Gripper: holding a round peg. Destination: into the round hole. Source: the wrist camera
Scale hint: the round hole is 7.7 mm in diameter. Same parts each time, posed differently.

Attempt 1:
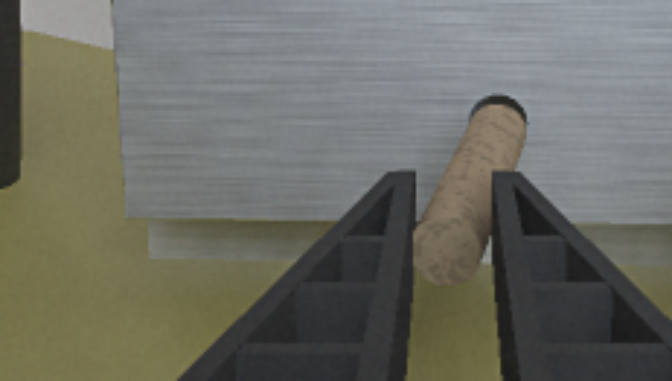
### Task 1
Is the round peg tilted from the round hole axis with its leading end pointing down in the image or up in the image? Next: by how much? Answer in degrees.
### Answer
5 degrees up
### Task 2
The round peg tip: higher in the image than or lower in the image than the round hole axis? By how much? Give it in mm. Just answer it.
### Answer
0.1 mm lower
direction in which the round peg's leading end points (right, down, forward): [0.17, -0.31, 0.93]

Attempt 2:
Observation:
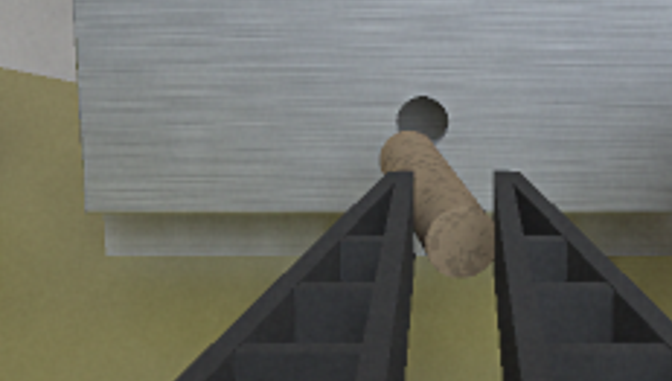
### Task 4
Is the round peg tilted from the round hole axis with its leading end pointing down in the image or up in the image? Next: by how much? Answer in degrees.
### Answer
0 degrees
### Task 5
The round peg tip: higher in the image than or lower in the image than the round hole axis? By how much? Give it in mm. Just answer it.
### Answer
0.1 mm higher
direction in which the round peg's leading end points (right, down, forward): [-0.18, -0.19, 0.96]

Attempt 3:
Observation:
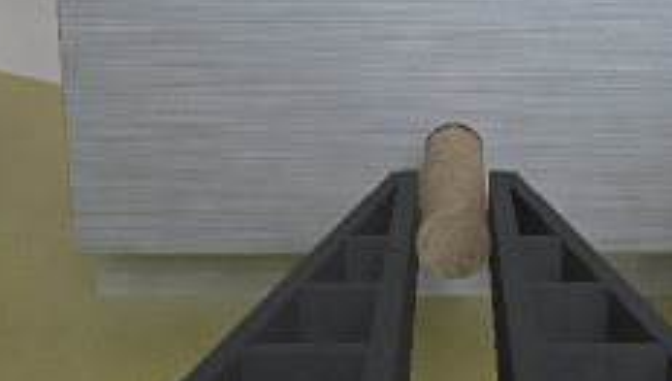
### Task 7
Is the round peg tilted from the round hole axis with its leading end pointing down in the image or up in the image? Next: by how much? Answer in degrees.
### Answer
0 degrees
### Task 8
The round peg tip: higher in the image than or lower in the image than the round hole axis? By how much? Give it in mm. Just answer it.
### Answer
0.0 mm
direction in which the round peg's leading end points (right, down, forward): [0.00, -0.21, 0.98]

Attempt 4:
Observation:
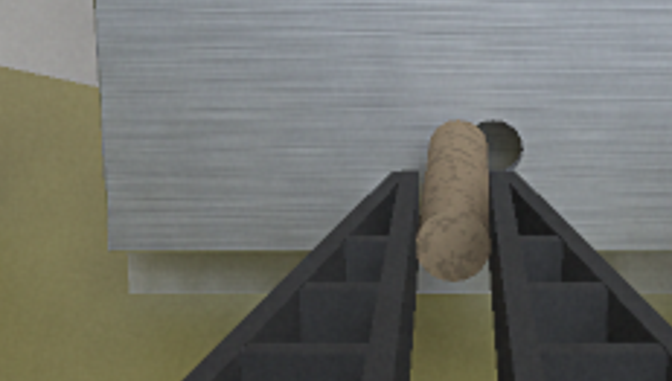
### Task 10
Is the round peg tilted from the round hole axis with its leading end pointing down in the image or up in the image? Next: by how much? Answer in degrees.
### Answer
2 degrees up
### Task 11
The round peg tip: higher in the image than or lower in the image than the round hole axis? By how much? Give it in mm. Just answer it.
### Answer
0.2 mm higher
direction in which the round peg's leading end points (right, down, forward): [0.02, -0.24, 0.97]

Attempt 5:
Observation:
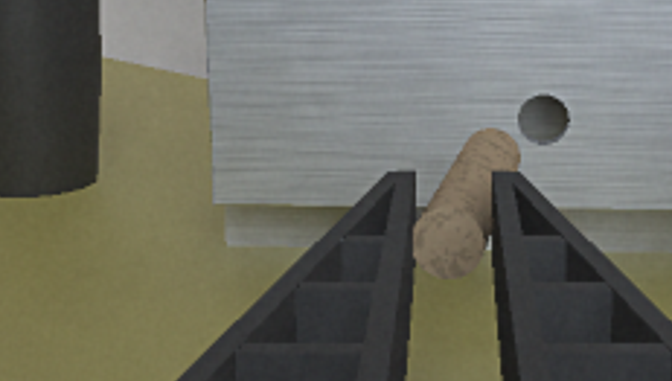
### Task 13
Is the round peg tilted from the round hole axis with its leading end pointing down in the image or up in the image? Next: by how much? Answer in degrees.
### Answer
0 degrees
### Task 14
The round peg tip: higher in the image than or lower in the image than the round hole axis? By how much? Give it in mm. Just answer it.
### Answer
1.0 mm higher
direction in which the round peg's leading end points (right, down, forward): [0.15, -0.21, 0.97]
